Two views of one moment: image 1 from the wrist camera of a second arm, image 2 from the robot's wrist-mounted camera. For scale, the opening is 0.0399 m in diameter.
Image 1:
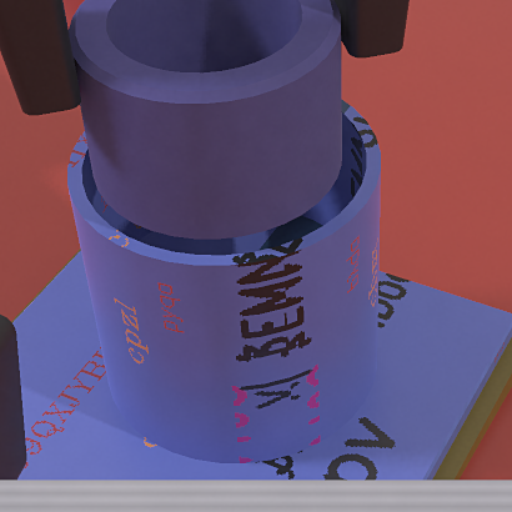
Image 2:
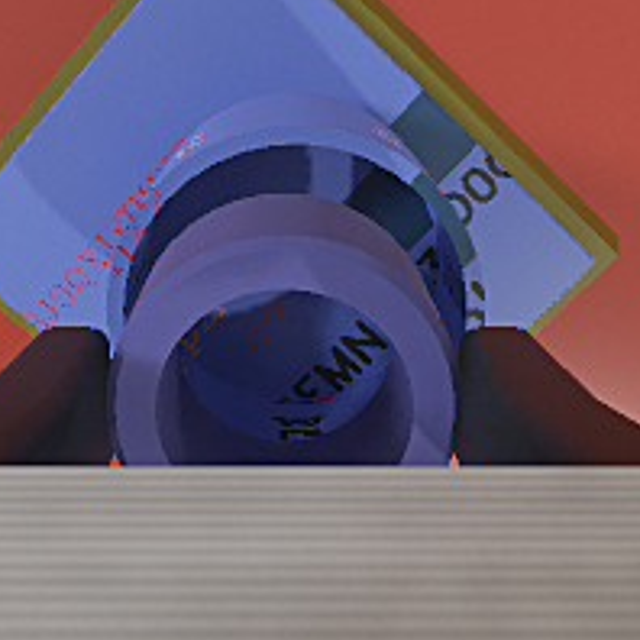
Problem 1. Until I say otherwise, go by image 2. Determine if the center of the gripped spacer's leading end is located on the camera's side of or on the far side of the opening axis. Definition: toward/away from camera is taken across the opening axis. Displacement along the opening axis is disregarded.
Far side

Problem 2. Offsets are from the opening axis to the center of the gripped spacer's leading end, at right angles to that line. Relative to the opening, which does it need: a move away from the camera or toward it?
toward
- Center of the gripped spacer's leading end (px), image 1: [217, 157]
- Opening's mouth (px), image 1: [224, 160]
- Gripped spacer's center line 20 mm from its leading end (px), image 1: [205, 29]
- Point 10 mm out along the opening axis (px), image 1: [219, 100]
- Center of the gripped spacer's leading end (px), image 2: [284, 342]
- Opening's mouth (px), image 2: [295, 317]
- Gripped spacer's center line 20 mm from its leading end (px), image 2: [284, 406]
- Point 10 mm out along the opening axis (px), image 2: [296, 344]
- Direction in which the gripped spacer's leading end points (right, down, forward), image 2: [0.00, -0.33, 0.94]
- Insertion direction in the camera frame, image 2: [0.00, -0.33, 0.95]
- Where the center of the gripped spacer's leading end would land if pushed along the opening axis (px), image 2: [284, 335]
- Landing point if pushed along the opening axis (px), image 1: [219, 171]

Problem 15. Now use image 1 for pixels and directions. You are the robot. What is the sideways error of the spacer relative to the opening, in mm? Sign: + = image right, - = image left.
-0.9 mm

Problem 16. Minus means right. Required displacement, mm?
-0.9 mm
